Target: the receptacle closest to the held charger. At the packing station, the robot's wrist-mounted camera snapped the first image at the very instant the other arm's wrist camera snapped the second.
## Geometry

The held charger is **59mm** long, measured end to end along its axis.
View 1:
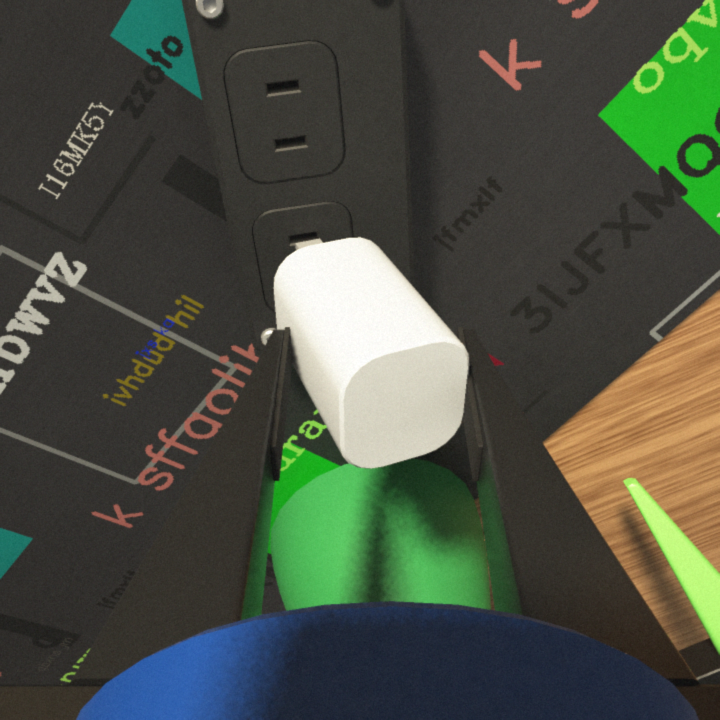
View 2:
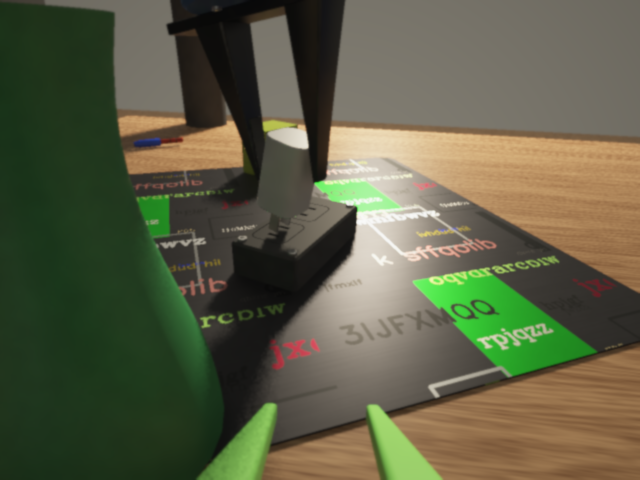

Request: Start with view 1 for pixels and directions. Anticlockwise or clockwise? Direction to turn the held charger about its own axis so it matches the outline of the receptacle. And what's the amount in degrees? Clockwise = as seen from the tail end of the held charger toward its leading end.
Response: Anticlockwise, 4.4°
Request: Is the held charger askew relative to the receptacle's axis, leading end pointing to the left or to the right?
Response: Left
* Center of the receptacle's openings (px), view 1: [307, 260]
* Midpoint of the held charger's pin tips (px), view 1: [308, 265]
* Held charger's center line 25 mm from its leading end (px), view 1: [343, 316]
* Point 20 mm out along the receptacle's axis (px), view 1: [316, 303]
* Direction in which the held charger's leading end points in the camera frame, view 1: [-0.37, -0.56, 0.74]
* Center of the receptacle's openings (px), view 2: [278, 231]
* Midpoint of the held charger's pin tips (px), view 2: [279, 227]
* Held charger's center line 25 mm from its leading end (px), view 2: [285, 191]
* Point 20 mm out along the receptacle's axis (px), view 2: [278, 201]
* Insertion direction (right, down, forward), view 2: [-0.03, 0.89, 0.45]
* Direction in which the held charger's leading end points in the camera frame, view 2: [-0.21, 0.83, 0.52]
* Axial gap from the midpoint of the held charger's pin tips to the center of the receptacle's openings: 2.7 mm
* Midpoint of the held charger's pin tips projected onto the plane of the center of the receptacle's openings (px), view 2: [279, 230]
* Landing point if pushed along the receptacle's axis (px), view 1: [307, 259]
